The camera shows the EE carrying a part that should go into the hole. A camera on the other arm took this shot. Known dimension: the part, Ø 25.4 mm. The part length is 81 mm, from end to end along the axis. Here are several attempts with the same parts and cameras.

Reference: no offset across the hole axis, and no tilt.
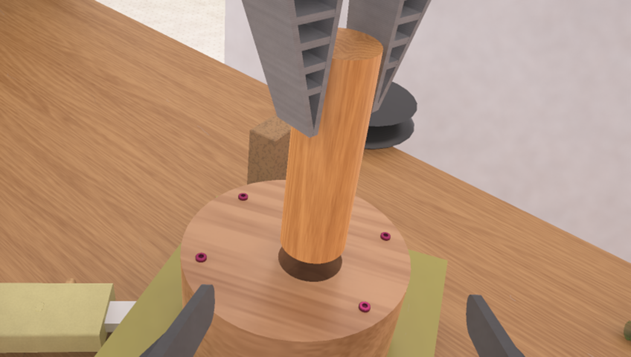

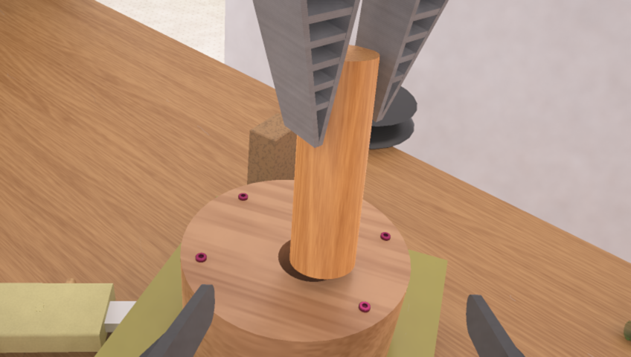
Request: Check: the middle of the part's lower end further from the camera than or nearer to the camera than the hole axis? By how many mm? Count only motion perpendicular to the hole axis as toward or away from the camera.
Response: nearer, 3.8 mm

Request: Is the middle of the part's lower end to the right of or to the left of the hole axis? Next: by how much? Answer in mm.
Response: right, 4.8 mm

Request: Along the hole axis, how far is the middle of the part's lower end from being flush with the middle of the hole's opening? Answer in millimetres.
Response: 3.8 mm

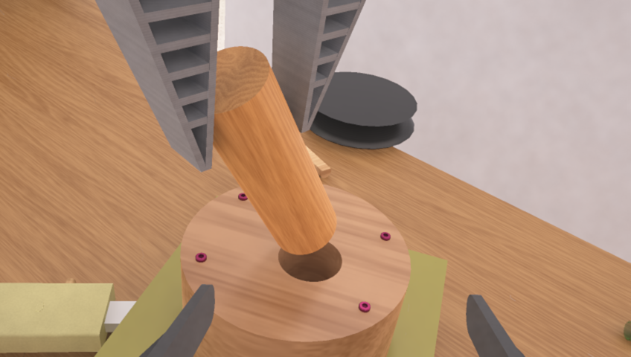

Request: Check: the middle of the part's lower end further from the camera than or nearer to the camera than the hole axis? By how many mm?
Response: further, 3.3 mm

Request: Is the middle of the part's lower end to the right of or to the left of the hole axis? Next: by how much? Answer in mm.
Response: left, 3.9 mm

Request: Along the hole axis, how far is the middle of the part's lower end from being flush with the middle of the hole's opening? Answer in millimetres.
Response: 13.6 mm

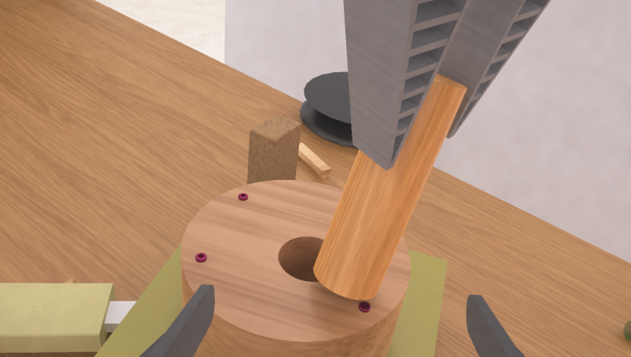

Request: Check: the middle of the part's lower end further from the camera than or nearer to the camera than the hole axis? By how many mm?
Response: nearer, 12.1 mm

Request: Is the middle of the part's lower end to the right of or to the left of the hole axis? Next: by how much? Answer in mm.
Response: right, 14.7 mm

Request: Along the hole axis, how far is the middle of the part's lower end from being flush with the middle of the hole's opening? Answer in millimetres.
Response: 4.3 mm

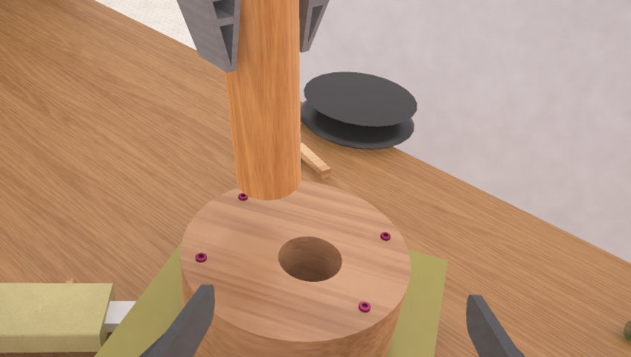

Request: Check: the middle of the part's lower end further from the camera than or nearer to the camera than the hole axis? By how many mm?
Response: further, 18.7 mm

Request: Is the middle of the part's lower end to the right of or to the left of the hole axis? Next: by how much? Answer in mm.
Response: left, 19.7 mm

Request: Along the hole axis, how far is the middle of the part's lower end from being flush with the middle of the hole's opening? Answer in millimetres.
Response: 23.1 mm

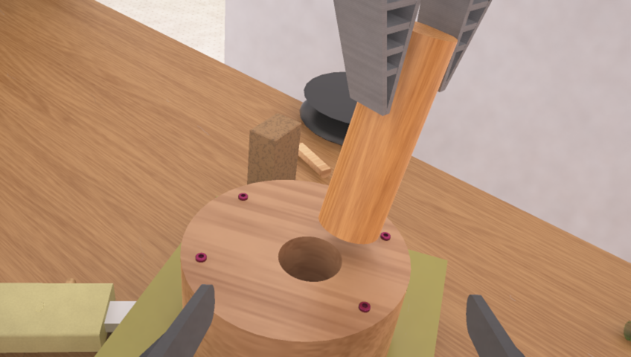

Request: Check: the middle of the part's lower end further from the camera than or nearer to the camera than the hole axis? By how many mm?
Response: further, 10.5 mm

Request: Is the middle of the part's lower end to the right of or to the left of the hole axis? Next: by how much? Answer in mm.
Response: right, 13.0 mm

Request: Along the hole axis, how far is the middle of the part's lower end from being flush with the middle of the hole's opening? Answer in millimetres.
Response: 11.4 mm

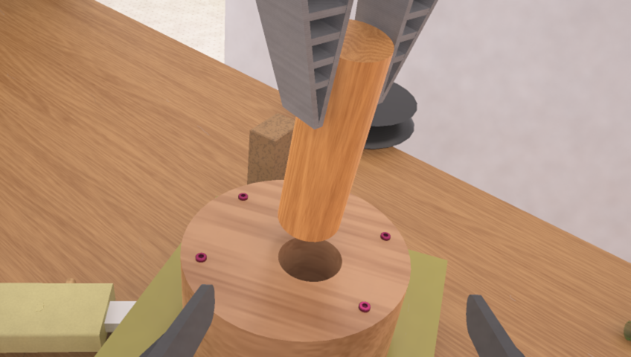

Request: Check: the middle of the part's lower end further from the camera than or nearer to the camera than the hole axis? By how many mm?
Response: further, 10.9 mm

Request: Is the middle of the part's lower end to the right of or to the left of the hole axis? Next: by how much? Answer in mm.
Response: left, 2.7 mm

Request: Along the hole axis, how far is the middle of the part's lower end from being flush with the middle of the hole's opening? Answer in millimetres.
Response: 11.6 mm

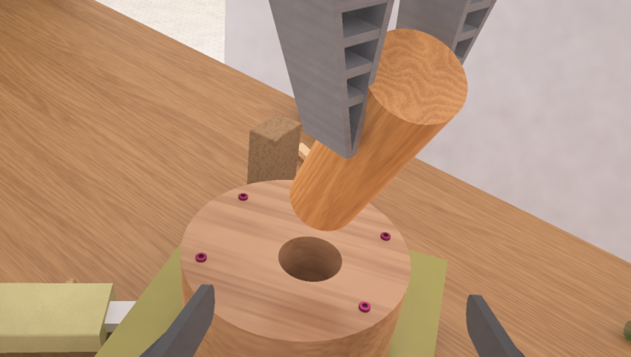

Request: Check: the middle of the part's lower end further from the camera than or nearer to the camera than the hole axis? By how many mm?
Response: nearer, 3.0 mm

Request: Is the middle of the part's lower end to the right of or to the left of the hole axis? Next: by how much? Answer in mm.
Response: right, 1.9 mm

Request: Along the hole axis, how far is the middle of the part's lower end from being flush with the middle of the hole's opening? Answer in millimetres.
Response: 33.5 mm
